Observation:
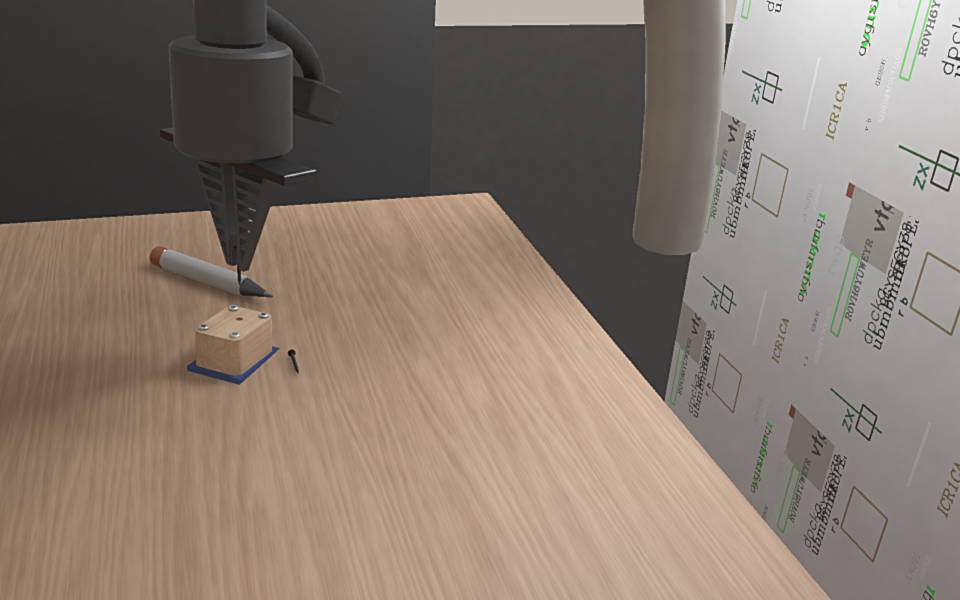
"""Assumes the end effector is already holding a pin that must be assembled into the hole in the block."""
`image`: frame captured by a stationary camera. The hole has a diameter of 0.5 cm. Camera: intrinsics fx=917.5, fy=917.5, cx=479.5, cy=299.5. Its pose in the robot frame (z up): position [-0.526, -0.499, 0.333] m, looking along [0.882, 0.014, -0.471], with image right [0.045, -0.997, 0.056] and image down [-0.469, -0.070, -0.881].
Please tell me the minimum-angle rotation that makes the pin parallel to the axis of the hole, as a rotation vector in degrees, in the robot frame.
[0, 0, 0]
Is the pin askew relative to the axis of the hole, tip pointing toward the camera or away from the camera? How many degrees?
Hard to tell from this view: probably between 22° toward and 13° away. A closer look or another angle would help.
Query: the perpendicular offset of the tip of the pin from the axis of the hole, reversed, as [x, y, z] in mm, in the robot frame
[-0.8, 0.6, 0.1]
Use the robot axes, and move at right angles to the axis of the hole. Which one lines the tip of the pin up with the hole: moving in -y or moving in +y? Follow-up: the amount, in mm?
+y, 0.6 mm
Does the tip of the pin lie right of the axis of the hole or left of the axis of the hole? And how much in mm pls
right, 0.8 mm
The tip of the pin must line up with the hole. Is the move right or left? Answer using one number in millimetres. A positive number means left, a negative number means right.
0.8
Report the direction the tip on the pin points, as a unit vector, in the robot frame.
[-0.08, 0.02, -1.00]
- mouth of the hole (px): (239, 319)
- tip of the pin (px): (239, 285)
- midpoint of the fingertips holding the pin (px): (237, 266)
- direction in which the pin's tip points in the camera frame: [-0.08, 0.91, 0.40]
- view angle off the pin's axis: 67°
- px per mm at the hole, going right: 1.6
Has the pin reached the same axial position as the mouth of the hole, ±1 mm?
no
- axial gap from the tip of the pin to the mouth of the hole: 24.0 mm
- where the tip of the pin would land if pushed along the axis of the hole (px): (240, 318)
